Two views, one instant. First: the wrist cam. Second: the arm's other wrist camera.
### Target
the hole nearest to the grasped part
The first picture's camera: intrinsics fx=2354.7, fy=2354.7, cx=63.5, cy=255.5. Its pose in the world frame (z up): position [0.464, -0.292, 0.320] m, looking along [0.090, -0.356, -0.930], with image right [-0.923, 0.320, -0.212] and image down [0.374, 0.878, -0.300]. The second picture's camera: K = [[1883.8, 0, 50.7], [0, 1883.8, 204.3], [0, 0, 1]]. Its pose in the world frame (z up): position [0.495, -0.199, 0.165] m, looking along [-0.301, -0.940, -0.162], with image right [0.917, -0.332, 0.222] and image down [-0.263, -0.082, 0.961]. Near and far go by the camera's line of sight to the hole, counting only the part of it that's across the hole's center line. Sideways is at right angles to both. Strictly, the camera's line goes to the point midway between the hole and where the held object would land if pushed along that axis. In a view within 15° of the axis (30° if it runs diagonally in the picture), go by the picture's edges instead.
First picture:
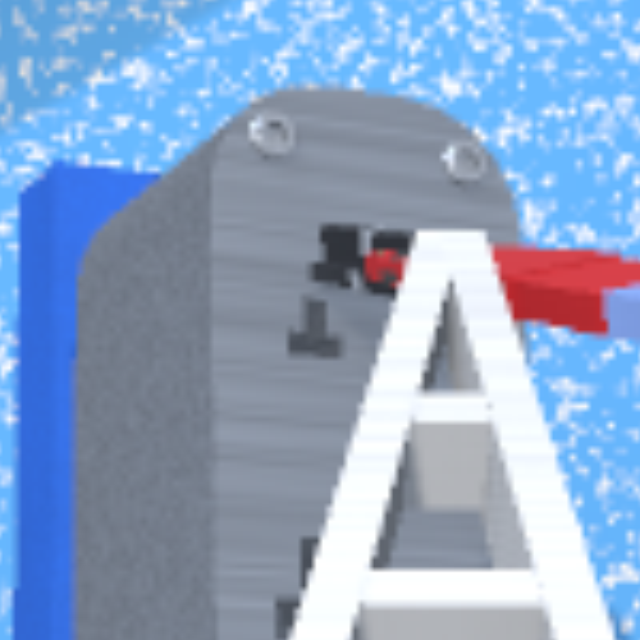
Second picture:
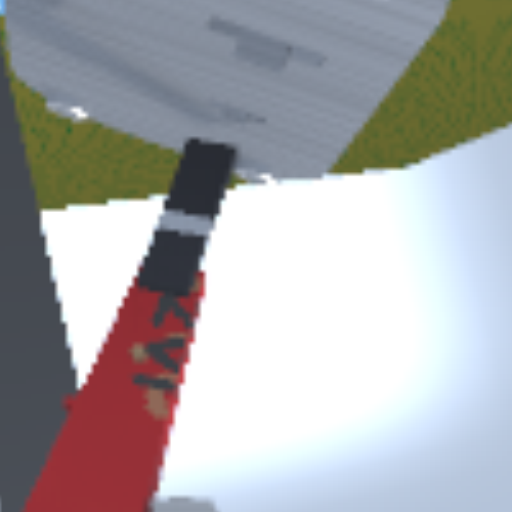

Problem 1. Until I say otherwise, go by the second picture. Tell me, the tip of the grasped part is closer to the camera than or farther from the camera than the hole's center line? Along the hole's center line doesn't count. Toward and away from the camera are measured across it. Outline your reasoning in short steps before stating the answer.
The second picture: tip at (215, 156), hole at (235, 115)
The first picture: tip at (330, 250), hole at (315, 327)
Let g be the gap along the axis, d the offset away from the second picture's camera, and s the offset to the right in the second picture
s ≈ -0.4 mm
In the second picture it looks 3.8 mm out along the axis: 0.97 g + 0.23 d = 3.8
In the first picture it looks -4.8 mm across the axis (down is positive): -0.85 d - 0.53 s = -4.8
Solving: g = 2.5 mm, d = 5.9 mm
Answer: Farther
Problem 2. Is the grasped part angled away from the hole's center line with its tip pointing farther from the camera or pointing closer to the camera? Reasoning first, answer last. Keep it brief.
If it were straight, the grasped part would be seen about 78° from end-on
It's seen about 57° from end-on
Its tail end leans 78 - 57 = 21° closer to the camera, so its tip points farther from the camera
Answer: Farther
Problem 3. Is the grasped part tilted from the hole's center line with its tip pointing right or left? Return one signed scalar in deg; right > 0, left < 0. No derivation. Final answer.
0
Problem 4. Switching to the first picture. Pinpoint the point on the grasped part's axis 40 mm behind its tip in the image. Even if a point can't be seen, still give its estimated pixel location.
(597, 293)
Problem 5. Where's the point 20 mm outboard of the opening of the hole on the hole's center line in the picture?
(435, 257)
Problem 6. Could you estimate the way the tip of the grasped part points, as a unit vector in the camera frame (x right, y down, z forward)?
[-0.33, -0.07, 0.94]
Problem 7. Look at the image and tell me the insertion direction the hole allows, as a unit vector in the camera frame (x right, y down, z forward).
[-0.35, 0.28, 0.89]
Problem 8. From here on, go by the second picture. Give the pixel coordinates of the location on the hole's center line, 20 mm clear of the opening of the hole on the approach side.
(153, 345)
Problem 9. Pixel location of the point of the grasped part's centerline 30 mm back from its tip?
(105, 467)
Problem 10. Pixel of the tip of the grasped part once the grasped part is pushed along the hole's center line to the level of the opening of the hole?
(225, 128)
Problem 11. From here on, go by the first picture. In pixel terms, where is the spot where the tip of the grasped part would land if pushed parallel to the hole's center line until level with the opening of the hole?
(317, 258)
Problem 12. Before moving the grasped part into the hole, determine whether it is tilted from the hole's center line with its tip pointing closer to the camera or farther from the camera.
Farther
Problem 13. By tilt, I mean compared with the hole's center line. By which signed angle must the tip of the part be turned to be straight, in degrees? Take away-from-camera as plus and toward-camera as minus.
-12°
